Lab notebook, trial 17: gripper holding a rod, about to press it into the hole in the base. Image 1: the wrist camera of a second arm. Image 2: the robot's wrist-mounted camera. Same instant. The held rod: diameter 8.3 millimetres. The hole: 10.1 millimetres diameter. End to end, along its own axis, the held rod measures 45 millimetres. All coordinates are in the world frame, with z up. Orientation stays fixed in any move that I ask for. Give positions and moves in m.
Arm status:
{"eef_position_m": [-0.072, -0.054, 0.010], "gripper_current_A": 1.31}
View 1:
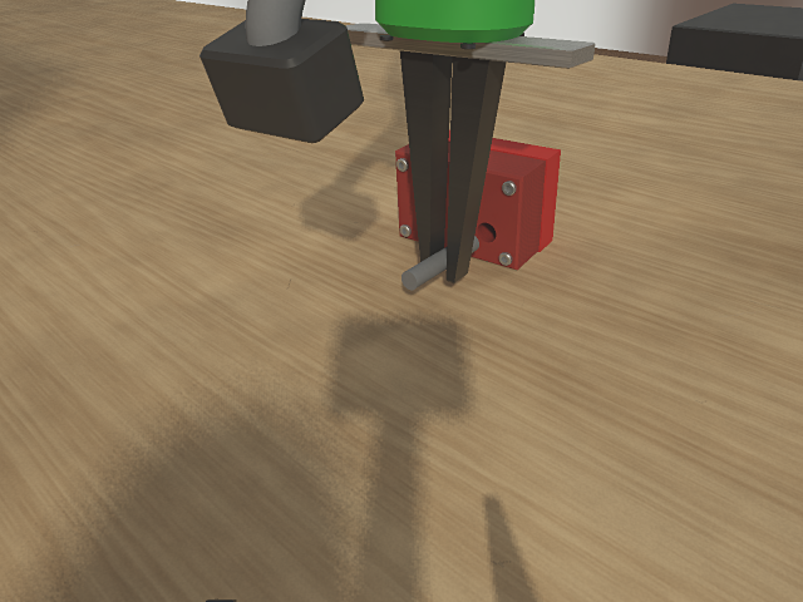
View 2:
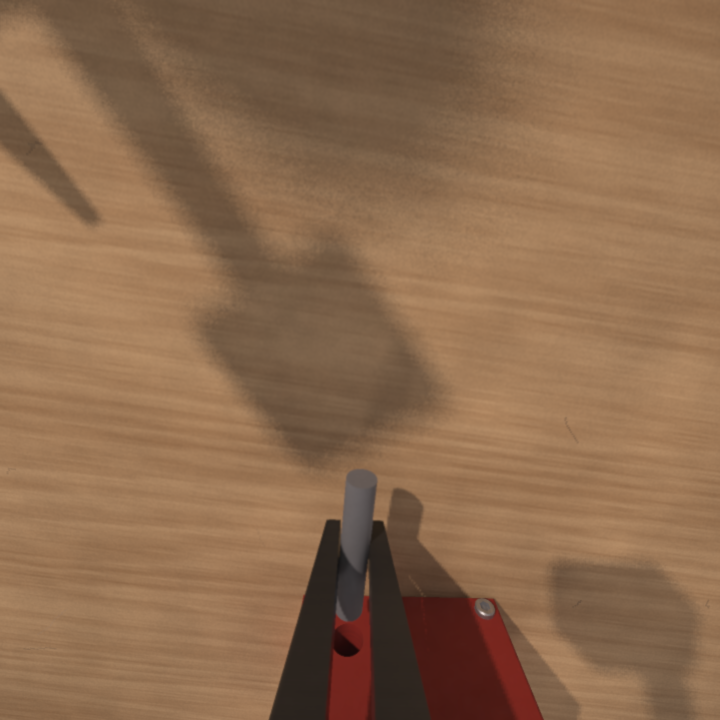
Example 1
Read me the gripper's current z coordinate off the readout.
0.010 m
